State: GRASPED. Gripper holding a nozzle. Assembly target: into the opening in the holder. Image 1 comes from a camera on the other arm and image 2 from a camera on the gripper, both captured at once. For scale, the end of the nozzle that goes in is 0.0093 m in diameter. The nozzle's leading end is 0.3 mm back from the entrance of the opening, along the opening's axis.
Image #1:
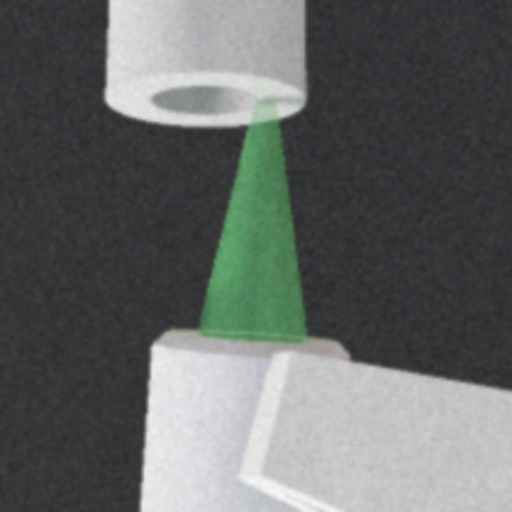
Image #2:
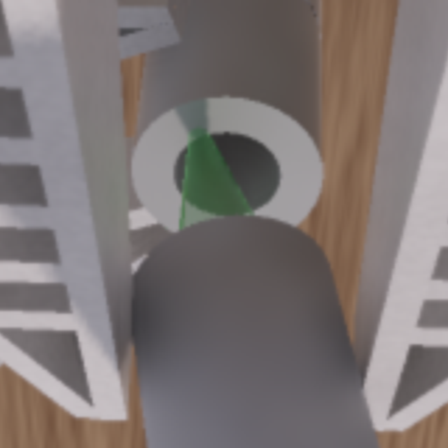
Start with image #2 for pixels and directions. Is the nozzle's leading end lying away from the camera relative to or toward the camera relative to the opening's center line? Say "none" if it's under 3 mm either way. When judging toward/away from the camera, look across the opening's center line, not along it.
Toward

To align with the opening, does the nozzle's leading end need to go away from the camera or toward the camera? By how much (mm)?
Away, 4.5 mm

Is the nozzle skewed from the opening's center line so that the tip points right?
No

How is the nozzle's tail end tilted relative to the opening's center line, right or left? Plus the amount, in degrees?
Right, 10°

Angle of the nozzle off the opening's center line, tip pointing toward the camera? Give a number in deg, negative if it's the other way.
-1

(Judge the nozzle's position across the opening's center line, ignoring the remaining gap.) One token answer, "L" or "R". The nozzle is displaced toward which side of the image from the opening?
L
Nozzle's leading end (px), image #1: [265, 102]
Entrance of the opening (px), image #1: [206, 101]
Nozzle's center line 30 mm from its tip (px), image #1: [245, 462]
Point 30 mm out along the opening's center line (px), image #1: [200, 463]
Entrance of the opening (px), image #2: [227, 175]
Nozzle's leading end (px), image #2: [199, 136]
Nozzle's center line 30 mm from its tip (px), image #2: [247, 374]
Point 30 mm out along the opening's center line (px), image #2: [213, 417]
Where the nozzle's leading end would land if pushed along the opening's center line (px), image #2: [199, 133]
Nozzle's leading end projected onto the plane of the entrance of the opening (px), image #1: [265, 99]
